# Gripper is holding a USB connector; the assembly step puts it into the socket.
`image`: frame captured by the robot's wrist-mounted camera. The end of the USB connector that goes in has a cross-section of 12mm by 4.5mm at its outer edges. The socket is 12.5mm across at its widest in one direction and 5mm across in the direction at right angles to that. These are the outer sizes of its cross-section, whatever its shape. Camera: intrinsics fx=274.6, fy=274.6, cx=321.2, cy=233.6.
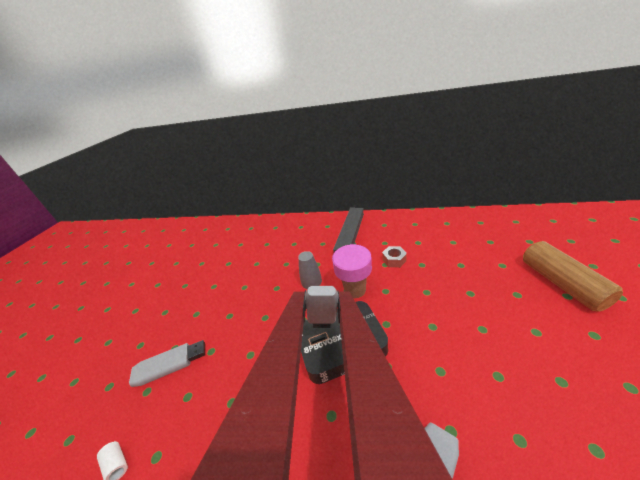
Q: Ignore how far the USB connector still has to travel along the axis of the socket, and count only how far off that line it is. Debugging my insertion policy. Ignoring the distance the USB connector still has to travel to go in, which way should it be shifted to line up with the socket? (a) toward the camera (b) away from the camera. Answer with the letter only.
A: a
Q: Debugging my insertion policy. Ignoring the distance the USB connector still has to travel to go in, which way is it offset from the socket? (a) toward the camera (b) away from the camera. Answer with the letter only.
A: b
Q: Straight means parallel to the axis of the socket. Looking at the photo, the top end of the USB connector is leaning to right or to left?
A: right
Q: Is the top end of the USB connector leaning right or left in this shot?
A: Right.
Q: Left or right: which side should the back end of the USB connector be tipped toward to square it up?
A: Left
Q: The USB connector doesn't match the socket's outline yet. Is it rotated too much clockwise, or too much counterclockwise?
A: It's rotated too much clockwise.
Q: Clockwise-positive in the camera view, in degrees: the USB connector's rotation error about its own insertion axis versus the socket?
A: 19.3°
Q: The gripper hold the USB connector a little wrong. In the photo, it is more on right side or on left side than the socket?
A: Right side
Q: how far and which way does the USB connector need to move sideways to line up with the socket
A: 4.4 mm left
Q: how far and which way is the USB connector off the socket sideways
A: 4.4 mm right
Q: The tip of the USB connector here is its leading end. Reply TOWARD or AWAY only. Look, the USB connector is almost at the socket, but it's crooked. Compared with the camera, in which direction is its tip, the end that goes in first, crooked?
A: AWAY
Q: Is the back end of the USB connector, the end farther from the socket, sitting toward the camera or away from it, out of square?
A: Toward the camera
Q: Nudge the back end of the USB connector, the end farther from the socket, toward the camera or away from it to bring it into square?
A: Away from it
